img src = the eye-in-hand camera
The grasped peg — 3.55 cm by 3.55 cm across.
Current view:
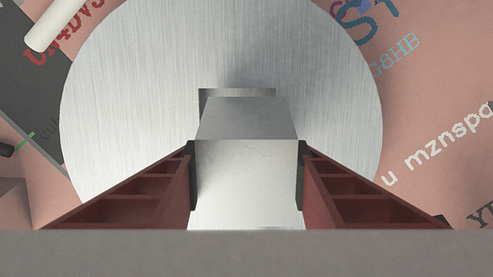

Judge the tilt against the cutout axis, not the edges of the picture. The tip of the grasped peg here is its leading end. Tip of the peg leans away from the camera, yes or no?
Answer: No

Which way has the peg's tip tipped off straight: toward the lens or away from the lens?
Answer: Toward the lens, by 4°.

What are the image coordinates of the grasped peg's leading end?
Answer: (246, 132)

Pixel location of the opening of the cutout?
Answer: (237, 125)

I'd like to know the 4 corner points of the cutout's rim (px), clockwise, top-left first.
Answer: (197, 88), (276, 88), (274, 160), (200, 160)

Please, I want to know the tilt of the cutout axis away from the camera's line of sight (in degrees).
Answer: 17
